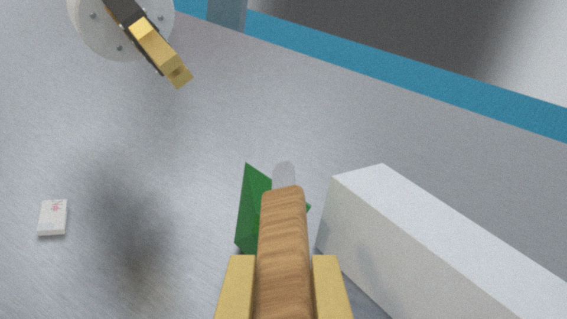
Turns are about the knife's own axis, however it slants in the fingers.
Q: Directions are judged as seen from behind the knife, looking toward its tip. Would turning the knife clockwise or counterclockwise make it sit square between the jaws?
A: Clockwise

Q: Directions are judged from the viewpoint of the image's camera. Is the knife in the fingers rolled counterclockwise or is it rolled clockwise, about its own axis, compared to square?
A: Counterclockwise

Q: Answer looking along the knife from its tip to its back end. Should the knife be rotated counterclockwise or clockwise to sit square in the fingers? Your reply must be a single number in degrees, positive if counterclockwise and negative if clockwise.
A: 14.6
